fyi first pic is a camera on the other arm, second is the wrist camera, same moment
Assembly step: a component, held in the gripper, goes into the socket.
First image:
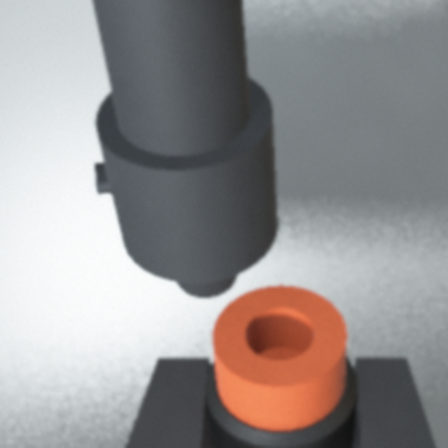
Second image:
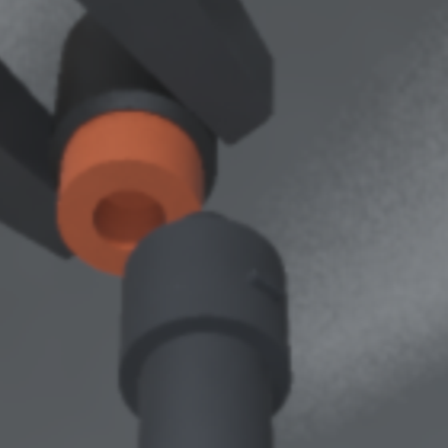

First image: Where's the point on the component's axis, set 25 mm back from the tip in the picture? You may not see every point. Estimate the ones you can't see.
(174, 45)

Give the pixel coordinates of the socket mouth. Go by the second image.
(129, 220)

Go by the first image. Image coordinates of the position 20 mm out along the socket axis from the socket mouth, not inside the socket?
(274, 178)

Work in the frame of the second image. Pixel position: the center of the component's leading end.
(203, 237)

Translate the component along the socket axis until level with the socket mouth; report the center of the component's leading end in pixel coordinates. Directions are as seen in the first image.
(211, 314)

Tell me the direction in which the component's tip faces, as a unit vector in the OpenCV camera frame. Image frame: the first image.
[0.02, 0.59, 0.81]

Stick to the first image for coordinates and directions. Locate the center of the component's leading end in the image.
(206, 277)

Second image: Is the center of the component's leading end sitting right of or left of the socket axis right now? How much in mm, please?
right, 7 mm

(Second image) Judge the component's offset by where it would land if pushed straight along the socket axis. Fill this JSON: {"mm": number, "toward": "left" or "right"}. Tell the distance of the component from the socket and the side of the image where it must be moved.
{"mm": 7, "toward": "left"}

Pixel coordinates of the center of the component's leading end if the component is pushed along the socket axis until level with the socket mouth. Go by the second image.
(204, 199)

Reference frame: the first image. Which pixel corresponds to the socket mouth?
(279, 333)

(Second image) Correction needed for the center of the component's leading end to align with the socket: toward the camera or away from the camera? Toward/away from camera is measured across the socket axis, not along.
away

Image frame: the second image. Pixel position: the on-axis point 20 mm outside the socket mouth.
(120, 366)

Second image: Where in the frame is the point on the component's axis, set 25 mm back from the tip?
(205, 434)
